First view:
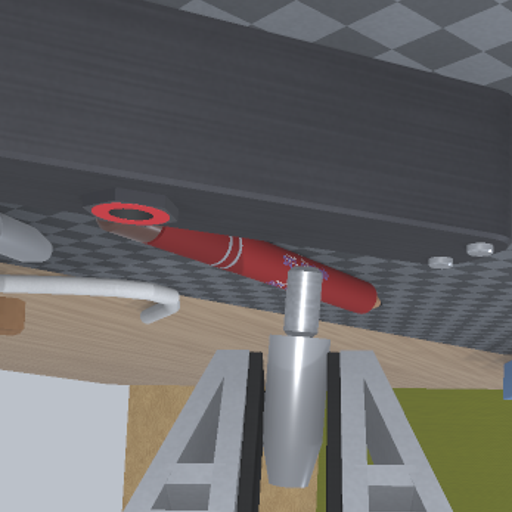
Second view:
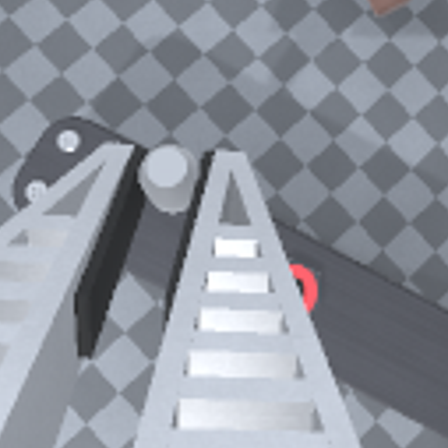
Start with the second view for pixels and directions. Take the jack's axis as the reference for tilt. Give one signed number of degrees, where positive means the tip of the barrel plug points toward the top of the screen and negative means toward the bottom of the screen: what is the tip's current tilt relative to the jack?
-7

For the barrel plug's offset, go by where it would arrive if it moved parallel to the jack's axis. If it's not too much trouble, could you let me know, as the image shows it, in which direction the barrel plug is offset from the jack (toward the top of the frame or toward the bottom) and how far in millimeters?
Toward the top of the frame, 19.4 mm

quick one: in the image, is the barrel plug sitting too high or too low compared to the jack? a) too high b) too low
a

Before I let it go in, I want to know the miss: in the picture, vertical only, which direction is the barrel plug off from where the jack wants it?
Up

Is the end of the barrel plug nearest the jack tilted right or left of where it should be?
left

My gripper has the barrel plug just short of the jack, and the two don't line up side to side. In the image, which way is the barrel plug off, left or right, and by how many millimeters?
Left, 22.8 mm
